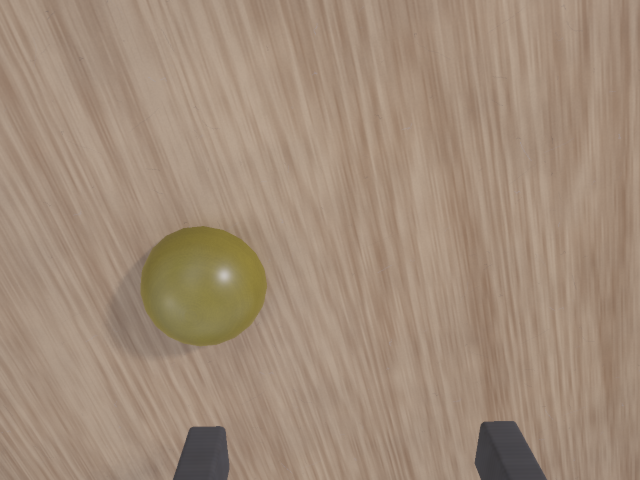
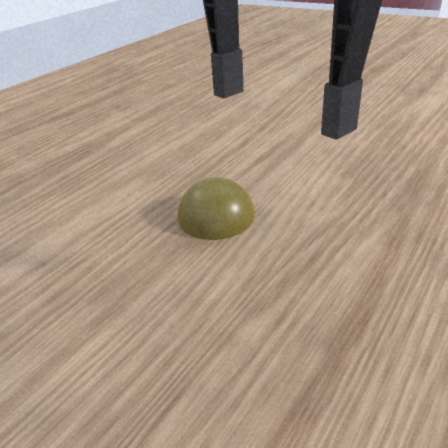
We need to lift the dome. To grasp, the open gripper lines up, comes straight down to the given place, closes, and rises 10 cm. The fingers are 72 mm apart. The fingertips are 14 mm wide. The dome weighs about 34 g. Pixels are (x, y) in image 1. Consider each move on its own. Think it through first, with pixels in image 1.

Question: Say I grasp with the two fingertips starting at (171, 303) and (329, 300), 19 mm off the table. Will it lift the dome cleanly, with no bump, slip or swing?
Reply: Way in: a finger hits the dome at (164, 311).
Answer: No

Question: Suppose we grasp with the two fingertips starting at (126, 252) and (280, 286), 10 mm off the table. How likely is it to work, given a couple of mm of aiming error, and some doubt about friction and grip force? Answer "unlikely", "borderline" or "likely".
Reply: Way in: clear.
The fingers overlap it by 20 mm from their tips.
Width at the pads: 54 mm
Once gripped, the pads press on it about 25° from head-on.
Weight: about 34 g
Center of mass: (200, 294), 13 mm horizontally from the middle of where it's gripped
The pads can hold that.
Answer: likely
